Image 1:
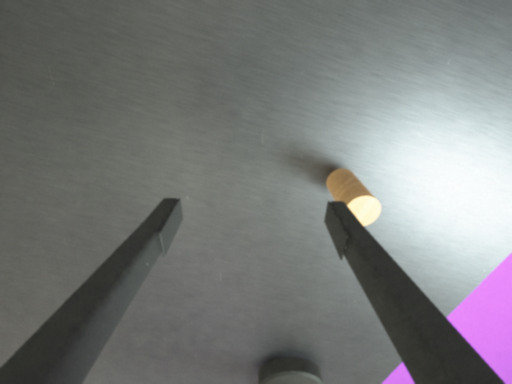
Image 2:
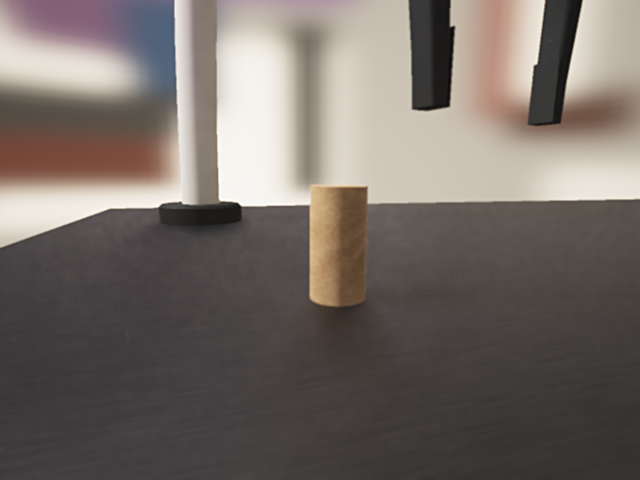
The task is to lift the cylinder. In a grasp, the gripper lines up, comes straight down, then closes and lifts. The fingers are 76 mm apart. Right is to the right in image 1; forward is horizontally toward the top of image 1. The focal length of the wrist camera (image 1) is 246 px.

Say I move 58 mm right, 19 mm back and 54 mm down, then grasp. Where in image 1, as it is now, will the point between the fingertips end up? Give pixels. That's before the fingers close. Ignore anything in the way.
(330, 193)

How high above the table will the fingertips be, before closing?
25 mm

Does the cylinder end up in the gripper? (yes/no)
yes

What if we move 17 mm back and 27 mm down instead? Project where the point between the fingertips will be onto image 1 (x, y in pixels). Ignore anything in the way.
(254, 210)

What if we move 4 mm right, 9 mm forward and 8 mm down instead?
(261, 187)
